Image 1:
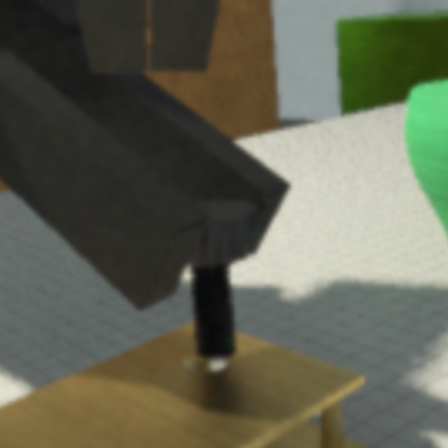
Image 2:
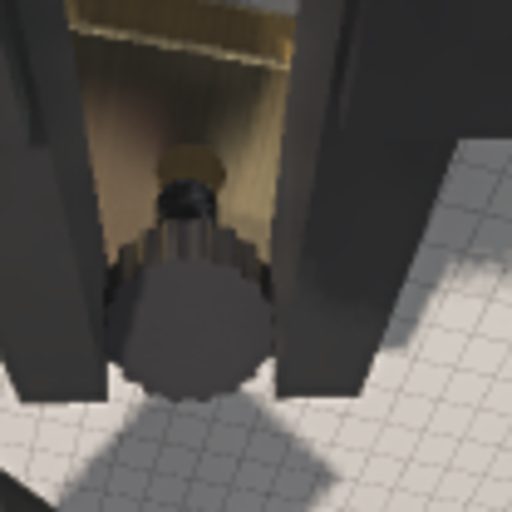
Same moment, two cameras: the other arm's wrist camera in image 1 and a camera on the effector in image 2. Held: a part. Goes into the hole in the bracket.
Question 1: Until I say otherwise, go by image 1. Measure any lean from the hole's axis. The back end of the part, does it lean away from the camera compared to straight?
Yes

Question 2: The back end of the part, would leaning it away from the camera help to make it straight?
No

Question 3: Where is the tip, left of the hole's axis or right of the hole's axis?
right

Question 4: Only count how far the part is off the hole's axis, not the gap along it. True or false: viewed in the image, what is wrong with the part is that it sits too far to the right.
True

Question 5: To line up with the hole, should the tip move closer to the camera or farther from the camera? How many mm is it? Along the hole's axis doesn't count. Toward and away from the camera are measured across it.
2.6 mm farther
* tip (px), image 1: (216, 352)
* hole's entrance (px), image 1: (207, 360)
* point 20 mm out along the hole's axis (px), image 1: (201, 279)
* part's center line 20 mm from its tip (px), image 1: (209, 269)
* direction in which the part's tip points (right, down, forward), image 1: [0.08, 0.99, 0.07]
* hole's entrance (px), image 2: (190, 175)
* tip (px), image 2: (186, 205)
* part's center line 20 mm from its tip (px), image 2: (188, 276)
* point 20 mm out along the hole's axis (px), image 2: (188, 248)
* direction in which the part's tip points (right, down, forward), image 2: [-0.04, -0.64, 0.77]
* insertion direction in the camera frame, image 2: [-0.01, -0.66, 0.75]
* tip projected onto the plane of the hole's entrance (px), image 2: (186, 194)
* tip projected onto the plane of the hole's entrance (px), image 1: (217, 364)

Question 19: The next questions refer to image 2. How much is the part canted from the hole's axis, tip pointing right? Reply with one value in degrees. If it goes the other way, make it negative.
-2

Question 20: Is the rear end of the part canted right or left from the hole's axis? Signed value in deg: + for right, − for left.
2
